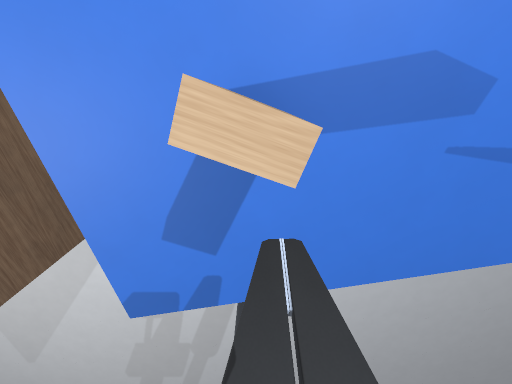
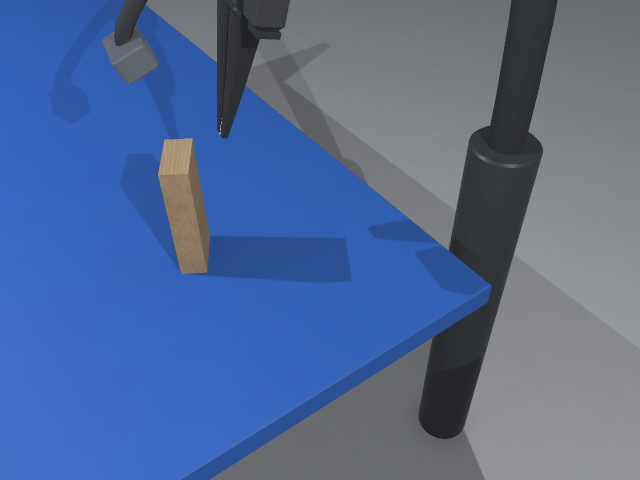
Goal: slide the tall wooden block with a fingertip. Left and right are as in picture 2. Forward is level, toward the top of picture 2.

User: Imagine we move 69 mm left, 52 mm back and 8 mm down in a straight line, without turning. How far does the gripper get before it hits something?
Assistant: About 28 mm
